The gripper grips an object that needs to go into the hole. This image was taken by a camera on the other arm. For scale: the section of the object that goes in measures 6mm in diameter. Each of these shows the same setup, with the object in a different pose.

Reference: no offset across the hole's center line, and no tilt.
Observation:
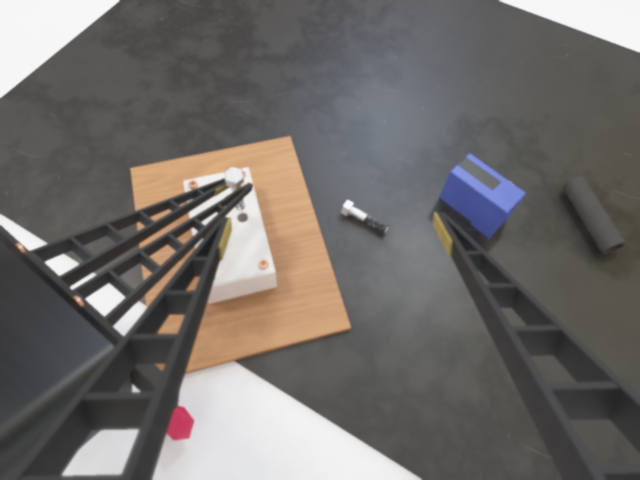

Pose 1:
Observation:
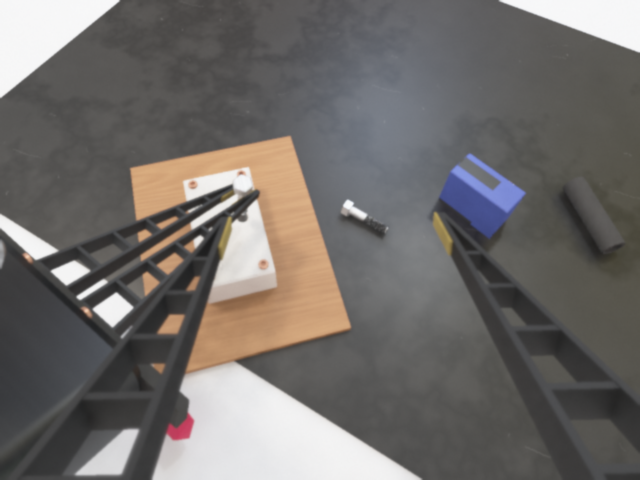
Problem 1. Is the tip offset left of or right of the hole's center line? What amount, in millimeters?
Right, 1.0 mm

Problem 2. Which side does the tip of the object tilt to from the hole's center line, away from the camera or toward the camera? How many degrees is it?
Away, 5.7°

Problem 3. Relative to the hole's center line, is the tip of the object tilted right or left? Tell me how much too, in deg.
Left, 4.7°

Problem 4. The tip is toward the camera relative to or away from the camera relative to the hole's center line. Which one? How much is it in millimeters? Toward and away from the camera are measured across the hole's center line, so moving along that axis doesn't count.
Toward, 2.9 mm

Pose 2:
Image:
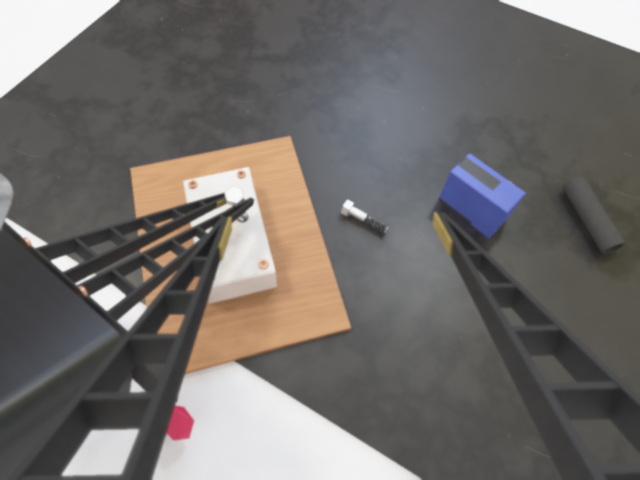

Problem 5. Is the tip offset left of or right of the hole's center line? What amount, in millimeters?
Left, 0.1 mm

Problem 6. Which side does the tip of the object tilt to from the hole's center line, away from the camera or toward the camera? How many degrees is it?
Away, 8.5°

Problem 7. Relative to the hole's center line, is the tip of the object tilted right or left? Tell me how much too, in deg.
Right, 3.3°

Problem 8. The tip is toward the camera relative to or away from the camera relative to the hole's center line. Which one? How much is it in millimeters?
0.0 mm

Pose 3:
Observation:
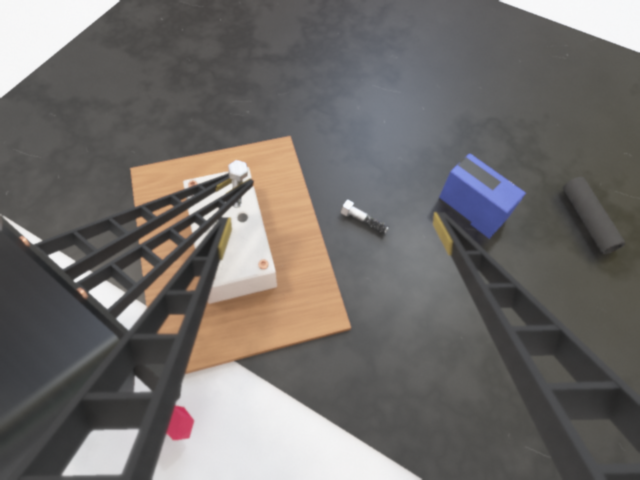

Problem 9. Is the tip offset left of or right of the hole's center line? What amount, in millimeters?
Left, 1.8 mm

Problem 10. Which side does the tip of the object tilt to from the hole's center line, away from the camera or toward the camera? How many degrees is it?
Toward, 3.8°

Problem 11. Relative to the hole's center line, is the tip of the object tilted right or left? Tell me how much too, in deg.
Left, 8.9°

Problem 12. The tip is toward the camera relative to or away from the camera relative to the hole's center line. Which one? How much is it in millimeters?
Away, 1.8 mm

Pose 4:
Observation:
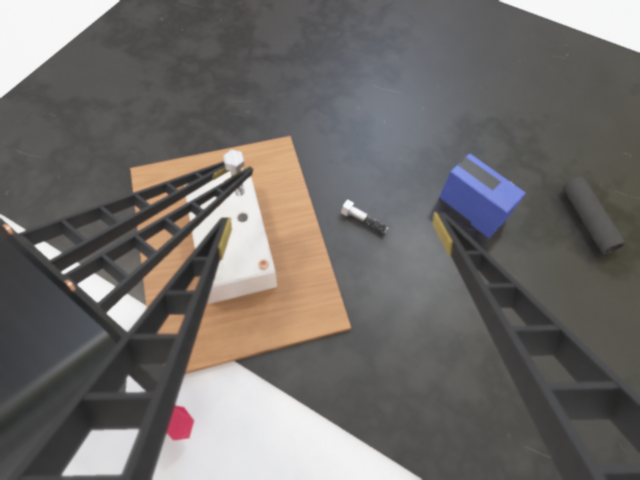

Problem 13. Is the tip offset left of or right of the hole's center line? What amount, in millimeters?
Right, 1.3 mm

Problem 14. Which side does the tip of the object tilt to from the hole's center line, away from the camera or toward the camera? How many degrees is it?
Away, 0.7°

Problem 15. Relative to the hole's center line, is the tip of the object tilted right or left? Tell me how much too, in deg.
Left, 0.6°

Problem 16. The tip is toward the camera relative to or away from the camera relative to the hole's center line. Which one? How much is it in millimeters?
Away, 1.2 mm

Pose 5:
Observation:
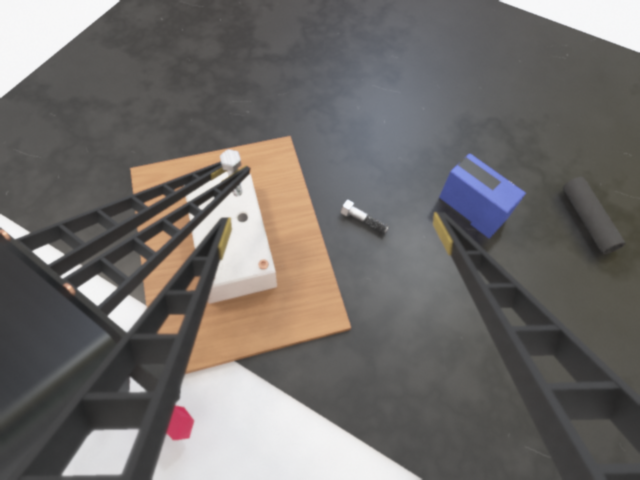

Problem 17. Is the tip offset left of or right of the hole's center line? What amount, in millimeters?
Right, 0.1 mm

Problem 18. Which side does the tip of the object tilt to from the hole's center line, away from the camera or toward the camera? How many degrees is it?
0.0°

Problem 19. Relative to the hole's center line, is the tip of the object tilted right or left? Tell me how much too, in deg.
0.0°

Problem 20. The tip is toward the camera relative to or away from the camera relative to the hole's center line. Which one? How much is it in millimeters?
Away, 0.3 mm

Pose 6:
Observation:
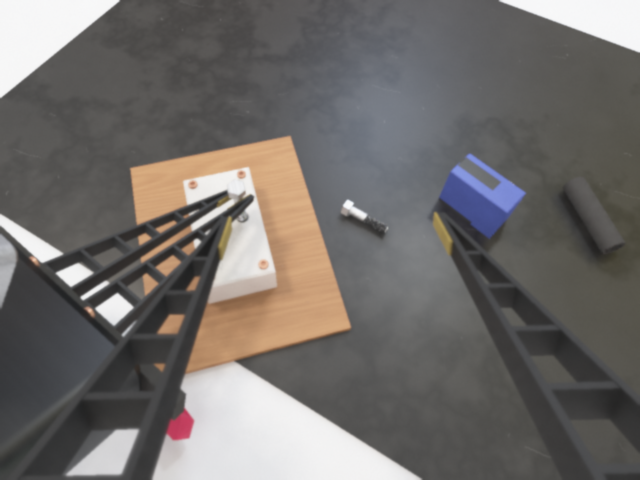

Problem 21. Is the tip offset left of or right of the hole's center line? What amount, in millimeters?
Left, 0.2 mm

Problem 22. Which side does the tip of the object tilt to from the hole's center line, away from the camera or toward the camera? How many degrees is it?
Away, 0.1°

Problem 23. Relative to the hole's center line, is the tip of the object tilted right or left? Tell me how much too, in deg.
Left, 0.1°

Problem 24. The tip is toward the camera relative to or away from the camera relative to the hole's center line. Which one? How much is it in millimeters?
Away, 0.2 mm

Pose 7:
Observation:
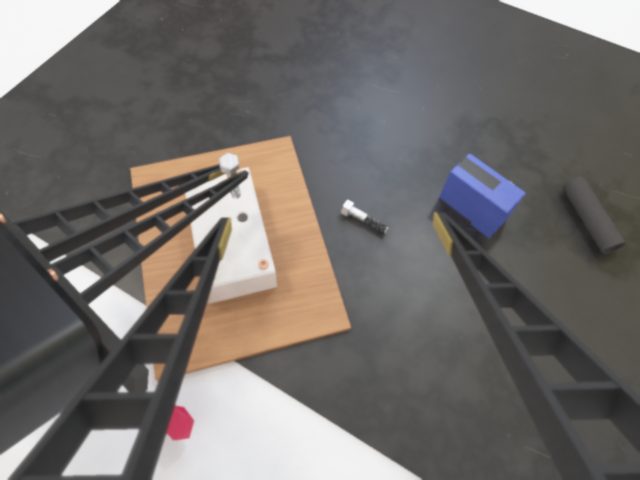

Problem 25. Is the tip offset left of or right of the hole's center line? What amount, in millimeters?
Left, 1.0 mm

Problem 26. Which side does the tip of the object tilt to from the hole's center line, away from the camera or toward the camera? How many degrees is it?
Toward, 0.3°

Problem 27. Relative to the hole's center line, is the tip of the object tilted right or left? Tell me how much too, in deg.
Left, 0.1°

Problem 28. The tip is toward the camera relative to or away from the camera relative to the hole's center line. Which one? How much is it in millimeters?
Away, 3.5 mm
